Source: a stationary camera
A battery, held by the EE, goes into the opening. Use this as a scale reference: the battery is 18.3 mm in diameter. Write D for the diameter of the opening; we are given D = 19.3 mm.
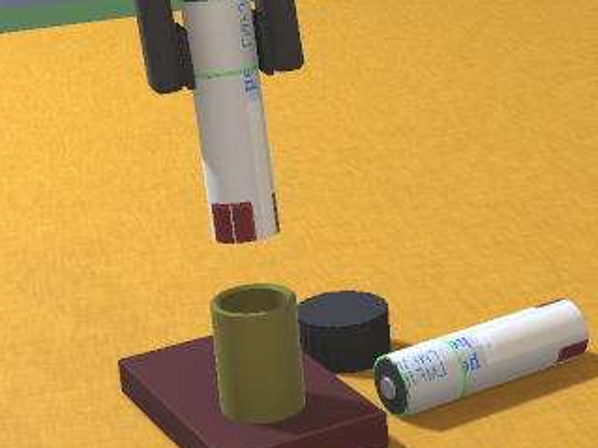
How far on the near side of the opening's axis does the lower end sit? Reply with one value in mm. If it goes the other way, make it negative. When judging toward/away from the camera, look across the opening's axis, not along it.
+0.1

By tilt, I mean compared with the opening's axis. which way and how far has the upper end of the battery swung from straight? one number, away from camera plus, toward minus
+6°

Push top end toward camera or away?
toward

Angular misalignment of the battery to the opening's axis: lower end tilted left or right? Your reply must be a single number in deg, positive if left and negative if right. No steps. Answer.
-2

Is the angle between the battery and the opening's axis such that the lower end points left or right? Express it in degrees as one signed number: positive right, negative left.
+2

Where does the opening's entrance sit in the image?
[252, 298]

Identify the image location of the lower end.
[246, 235]

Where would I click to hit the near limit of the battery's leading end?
[247, 243]

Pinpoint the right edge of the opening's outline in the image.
[287, 295]

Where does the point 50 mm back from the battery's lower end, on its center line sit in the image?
[221, 52]

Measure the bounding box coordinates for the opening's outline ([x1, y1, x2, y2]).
[217, 285, 287, 312]

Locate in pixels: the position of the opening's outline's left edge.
[217, 302]

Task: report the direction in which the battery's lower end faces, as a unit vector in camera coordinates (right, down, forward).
[0.14, 0.96, 0.23]

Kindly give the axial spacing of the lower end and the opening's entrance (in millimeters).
18.5 mm

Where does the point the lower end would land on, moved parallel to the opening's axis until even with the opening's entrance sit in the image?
[252, 298]
